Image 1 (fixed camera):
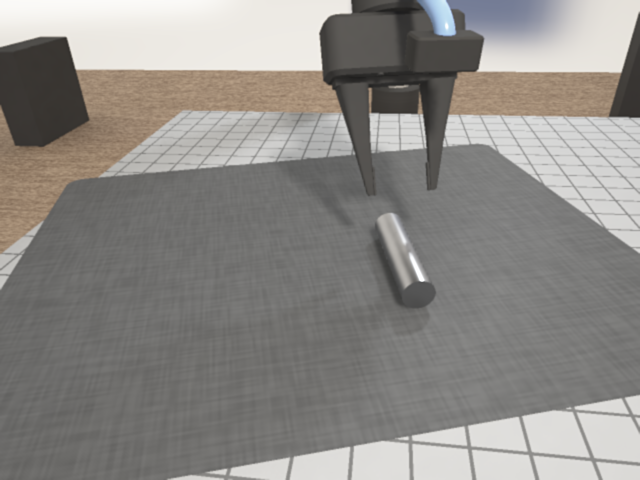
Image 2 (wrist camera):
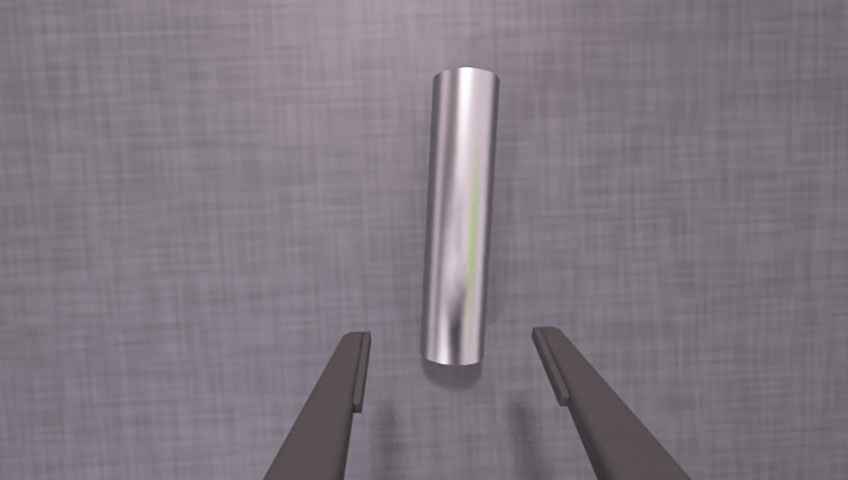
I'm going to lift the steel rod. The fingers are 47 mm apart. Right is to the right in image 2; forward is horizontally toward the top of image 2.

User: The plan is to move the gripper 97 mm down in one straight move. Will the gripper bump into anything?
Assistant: Yes.

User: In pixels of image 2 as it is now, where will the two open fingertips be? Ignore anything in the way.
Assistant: (391, 281) and (477, 279)

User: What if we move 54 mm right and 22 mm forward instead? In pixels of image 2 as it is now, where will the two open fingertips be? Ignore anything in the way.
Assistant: (555, 259) and (713, 255)

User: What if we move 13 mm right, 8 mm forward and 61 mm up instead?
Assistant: (419, 420) and (777, 409)

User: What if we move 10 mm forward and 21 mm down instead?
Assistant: (377, 288) and (513, 284)

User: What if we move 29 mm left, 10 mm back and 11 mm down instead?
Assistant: (283, 357) and (430, 352)

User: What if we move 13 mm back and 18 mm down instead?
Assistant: (378, 357) and (516, 353)

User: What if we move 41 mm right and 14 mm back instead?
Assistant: (509, 382) and (666, 378)
